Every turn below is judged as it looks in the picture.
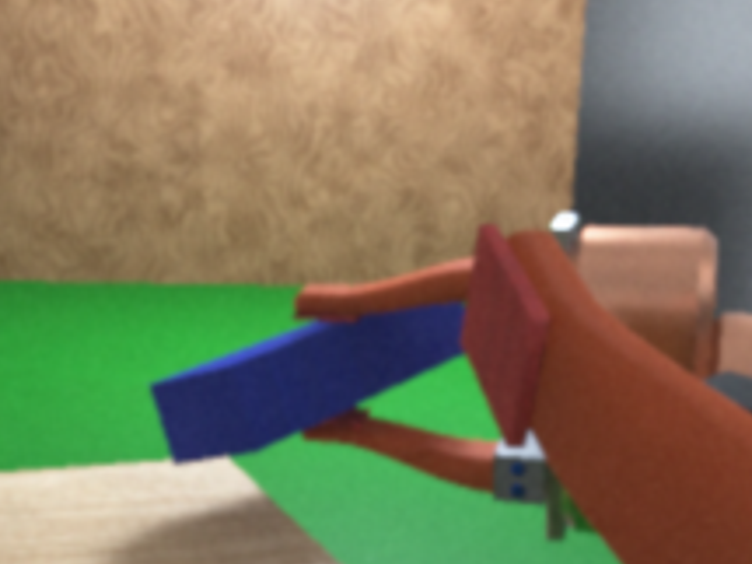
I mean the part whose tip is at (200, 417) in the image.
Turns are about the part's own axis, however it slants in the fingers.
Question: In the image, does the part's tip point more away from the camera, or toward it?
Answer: Toward
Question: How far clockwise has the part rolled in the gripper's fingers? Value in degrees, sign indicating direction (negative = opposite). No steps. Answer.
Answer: -19
